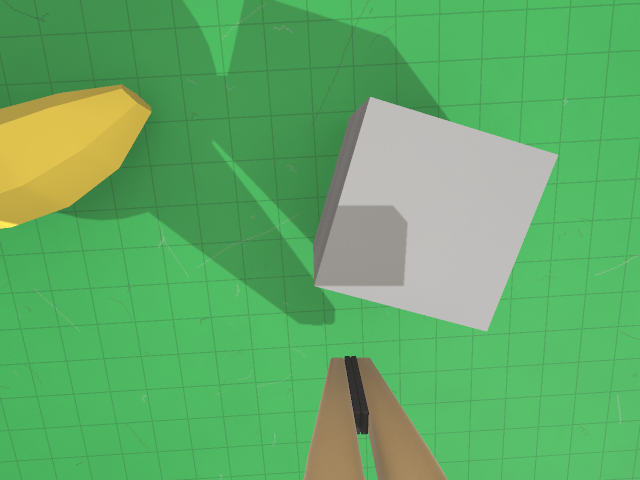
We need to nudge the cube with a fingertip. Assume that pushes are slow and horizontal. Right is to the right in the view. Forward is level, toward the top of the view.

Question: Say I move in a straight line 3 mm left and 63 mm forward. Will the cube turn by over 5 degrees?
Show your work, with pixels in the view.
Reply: The push goes from (350, 364) to (345, 189).
In the view, it goes mostly up.
The center of mass is at (408, 209). Projected to the push's height, it's at (402, 205).
The push's line passes left of the center of mass.
Pushing up, left of the center of mass, turns it clockwise.
Answer: Yes.

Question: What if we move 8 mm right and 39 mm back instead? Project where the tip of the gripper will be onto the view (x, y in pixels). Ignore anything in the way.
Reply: (370, 456)
